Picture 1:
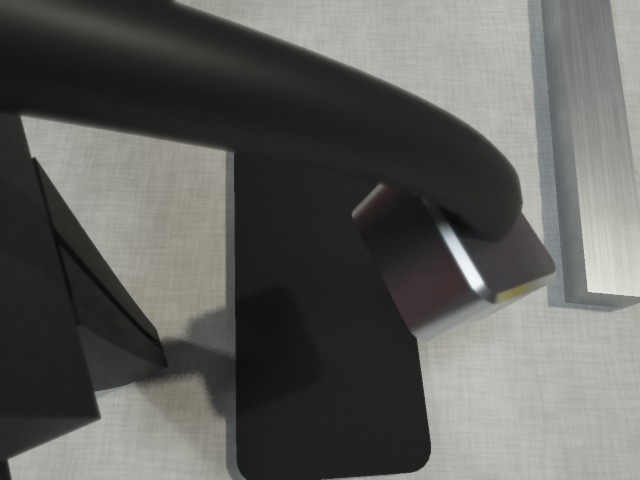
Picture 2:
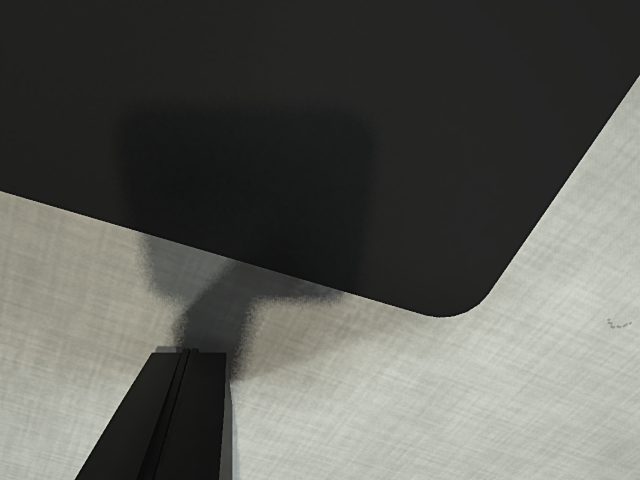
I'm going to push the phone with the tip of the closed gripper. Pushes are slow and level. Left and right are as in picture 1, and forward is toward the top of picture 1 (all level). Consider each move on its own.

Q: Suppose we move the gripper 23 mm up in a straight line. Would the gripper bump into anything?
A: No.

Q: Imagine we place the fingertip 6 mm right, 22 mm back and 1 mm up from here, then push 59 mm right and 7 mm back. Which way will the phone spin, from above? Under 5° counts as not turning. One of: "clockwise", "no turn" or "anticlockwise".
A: anticlockwise

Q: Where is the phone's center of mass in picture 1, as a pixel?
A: [321, 281]

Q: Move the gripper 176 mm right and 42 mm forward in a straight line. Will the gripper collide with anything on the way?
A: Yes.

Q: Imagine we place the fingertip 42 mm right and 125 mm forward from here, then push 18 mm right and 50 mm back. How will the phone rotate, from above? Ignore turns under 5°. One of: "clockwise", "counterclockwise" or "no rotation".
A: no rotation

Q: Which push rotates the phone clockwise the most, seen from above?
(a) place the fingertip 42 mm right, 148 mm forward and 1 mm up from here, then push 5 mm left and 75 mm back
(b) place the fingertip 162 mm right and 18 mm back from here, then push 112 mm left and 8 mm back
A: (b)

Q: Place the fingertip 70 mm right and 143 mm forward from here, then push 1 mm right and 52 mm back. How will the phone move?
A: It slides along with almost no turn.
